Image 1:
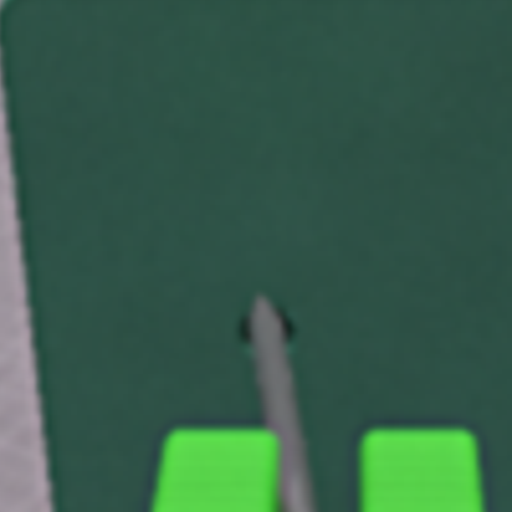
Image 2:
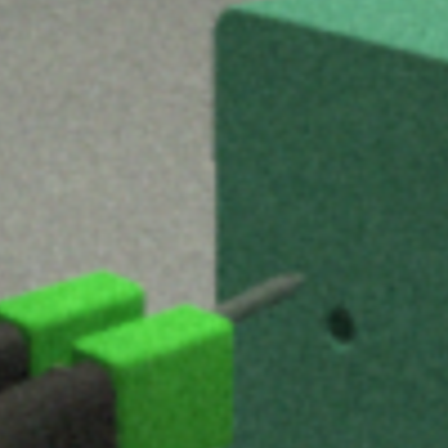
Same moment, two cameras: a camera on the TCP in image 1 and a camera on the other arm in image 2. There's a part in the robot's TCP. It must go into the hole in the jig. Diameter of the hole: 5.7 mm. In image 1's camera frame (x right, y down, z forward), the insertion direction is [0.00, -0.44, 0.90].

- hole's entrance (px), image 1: [268, 333]
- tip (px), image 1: [260, 296]
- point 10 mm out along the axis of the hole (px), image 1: [262, 387]
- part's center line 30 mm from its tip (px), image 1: [292, 486]
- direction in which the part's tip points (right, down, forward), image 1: [-0.15, -0.45, 0.88]
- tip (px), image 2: [305, 277]
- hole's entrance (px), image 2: [338, 327]
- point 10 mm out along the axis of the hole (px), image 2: [289, 345]
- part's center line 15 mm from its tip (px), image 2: [239, 309]
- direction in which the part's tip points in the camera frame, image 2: [0.59, -0.37, 0.72]
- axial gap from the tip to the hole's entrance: 6.8 mm
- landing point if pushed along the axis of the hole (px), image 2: [338, 266]
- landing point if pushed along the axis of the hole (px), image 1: [263, 262]
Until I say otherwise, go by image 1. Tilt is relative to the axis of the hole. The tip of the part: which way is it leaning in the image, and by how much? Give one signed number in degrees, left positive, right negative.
8.9°
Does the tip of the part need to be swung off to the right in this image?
Yes.
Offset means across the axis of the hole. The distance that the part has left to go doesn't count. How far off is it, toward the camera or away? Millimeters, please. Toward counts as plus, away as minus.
+9.4 mm
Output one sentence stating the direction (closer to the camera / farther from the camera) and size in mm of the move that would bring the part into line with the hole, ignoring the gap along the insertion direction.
Move it 9.4 mm farther from the camera.
